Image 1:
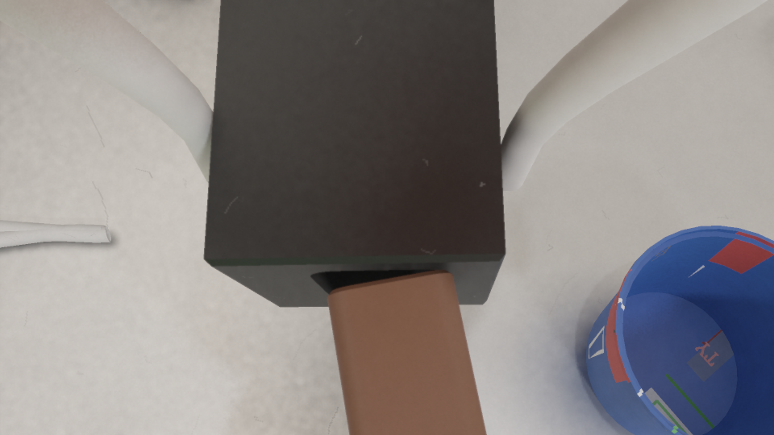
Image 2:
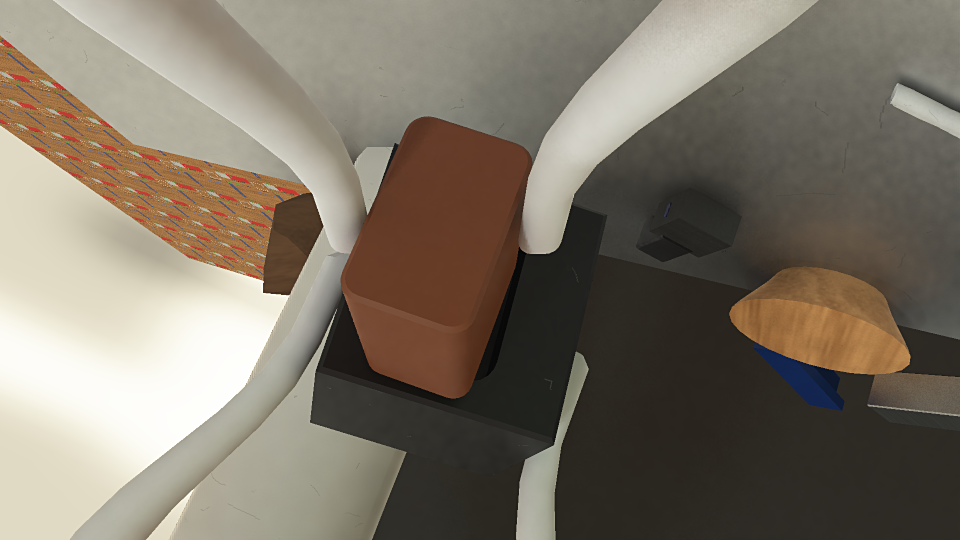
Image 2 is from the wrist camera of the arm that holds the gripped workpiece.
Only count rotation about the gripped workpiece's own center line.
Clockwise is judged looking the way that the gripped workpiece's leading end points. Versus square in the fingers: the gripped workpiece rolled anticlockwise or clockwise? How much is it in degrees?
Clockwise, 20°

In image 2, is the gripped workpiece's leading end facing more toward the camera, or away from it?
Away
